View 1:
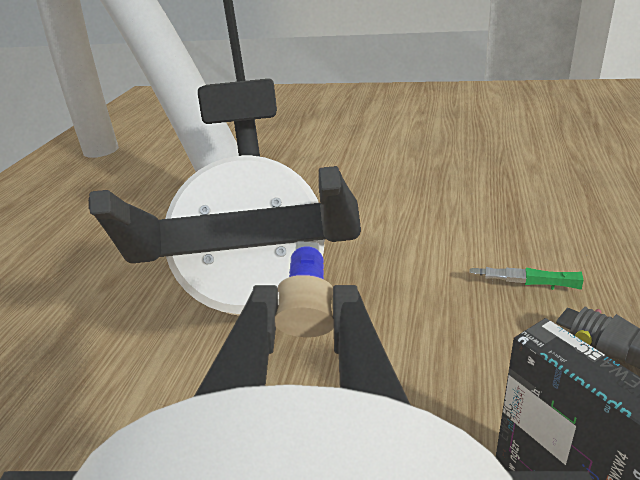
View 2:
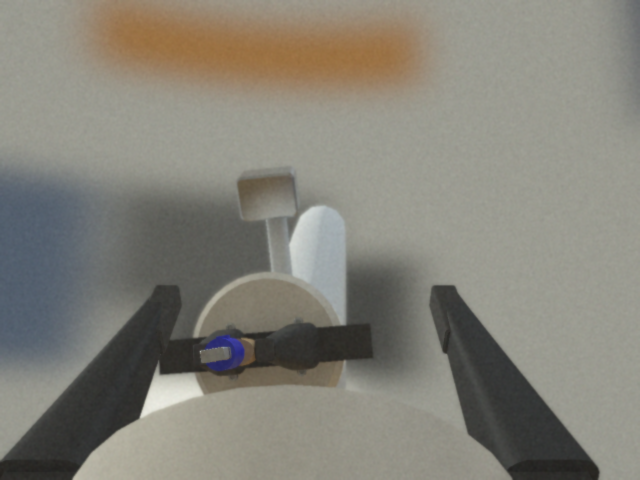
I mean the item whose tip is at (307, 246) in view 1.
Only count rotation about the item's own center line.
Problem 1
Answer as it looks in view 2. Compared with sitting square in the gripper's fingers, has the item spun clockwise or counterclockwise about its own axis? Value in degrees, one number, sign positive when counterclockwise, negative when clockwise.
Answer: +4.9

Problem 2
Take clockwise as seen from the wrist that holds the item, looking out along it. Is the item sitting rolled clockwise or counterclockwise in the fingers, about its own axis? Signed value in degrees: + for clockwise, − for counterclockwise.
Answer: +4.9

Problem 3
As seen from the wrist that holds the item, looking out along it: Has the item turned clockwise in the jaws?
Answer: yes

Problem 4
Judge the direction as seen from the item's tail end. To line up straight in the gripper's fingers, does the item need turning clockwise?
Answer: no
